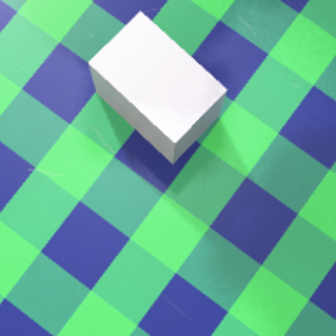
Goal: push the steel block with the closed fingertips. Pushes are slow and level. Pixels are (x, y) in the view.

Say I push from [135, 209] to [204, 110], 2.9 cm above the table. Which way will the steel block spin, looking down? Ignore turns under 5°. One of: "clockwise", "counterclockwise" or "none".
counterclockwise
